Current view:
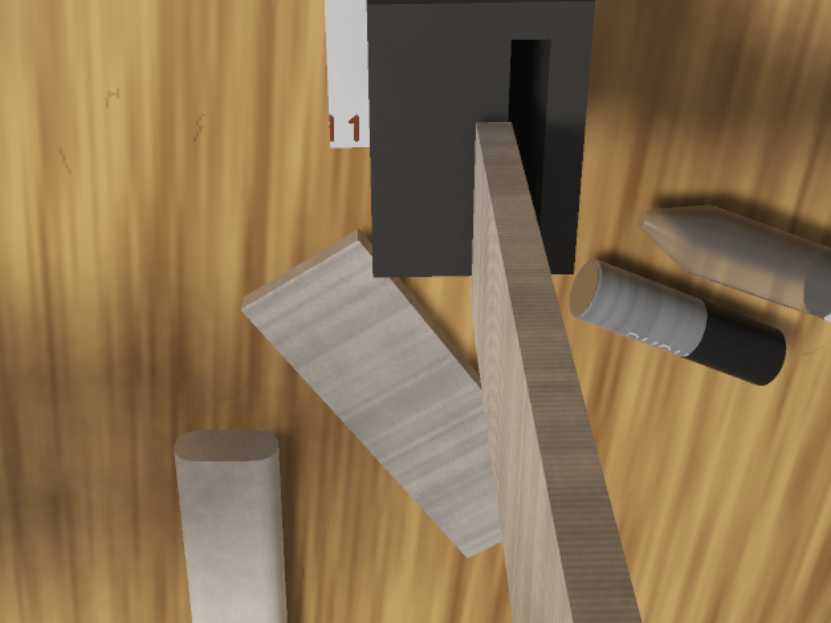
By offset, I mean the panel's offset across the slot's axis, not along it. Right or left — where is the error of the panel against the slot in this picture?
Left
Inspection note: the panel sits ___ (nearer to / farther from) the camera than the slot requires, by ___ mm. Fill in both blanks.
Farther from, 10 mm
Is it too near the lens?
No
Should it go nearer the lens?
Yes
